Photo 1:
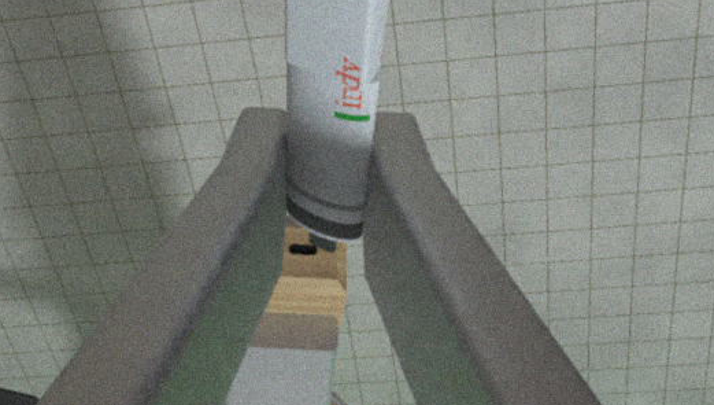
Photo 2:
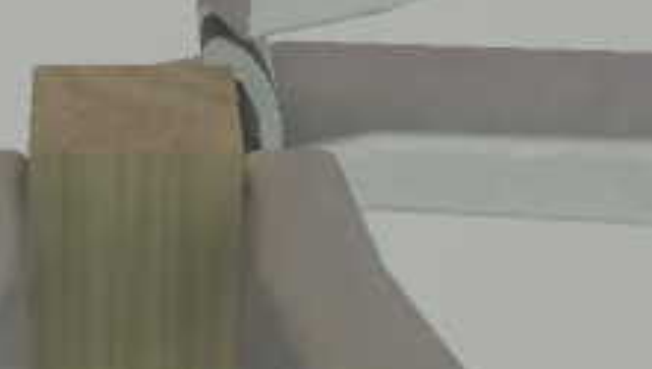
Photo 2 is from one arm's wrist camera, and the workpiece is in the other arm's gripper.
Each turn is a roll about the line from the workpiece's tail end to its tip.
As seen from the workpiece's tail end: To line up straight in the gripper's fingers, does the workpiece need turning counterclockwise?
yes
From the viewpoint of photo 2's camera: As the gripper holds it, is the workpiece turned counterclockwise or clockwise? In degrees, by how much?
counterclockwise, 24.9°
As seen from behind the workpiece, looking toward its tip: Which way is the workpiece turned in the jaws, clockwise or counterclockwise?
clockwise
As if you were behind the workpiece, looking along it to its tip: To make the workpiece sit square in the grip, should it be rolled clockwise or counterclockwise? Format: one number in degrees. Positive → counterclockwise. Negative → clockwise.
24.9
